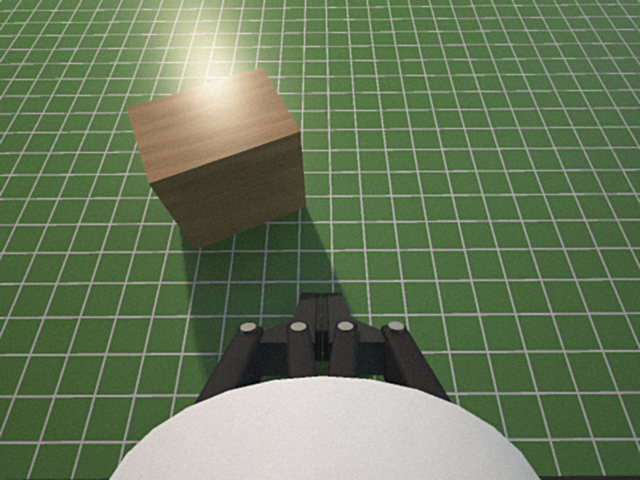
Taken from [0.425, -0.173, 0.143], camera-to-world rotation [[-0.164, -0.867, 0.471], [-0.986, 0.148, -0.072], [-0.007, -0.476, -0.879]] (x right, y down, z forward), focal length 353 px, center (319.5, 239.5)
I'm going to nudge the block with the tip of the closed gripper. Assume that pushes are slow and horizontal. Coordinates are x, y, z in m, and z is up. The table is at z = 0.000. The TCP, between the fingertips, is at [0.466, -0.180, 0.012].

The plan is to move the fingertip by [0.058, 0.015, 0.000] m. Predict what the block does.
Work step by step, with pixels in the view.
The push goes from [321, 306] to [268, 190].
In the view, it goes mostly up.
The center of mass is at [227, 163]. Projected to the push's height, it's at [233, 181].
The push's line passes right of the center of mass.
Pushing up, right of the center of mass, turns it counterclockwise.
Answer: It slides, and turns counterclockwise by about 15° (seen from above).
